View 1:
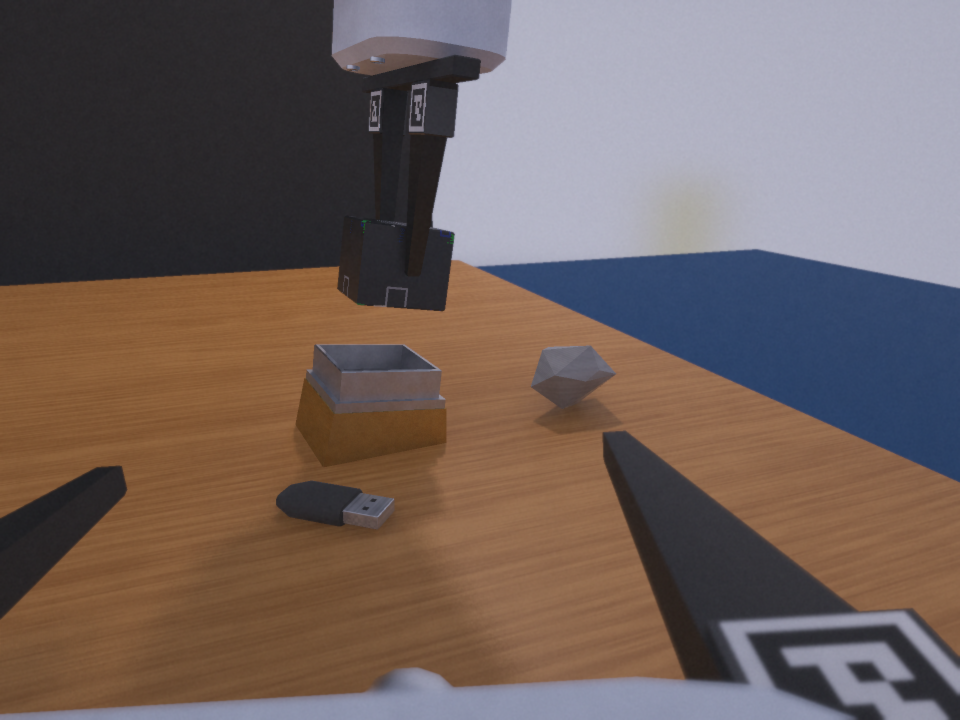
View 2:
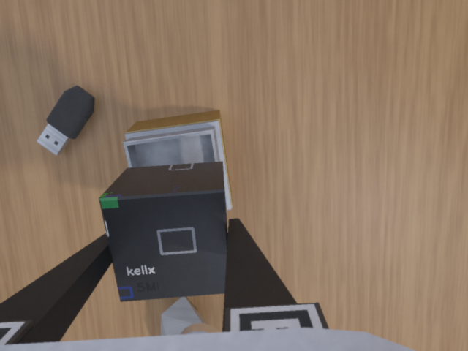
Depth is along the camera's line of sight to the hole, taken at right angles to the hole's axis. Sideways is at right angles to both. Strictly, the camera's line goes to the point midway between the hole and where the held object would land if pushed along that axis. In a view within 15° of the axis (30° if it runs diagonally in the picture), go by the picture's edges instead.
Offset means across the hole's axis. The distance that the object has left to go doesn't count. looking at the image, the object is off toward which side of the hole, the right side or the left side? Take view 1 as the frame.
the right side
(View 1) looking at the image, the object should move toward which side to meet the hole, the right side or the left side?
the left side
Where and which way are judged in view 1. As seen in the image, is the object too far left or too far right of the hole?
Too far right
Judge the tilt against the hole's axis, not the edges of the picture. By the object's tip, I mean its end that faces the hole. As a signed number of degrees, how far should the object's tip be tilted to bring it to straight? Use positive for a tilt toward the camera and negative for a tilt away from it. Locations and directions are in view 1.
-2°
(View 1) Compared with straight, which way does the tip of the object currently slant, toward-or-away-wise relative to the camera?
Toward the camera
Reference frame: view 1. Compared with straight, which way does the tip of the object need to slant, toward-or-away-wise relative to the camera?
Away from the camera
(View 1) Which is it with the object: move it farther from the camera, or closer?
Move it closer to the camera, 5.5 mm.
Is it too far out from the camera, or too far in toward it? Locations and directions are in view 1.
Too far out from the camera, 5.5 mm.
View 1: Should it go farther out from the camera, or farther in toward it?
Farther in toward the camera, 5.5 mm.
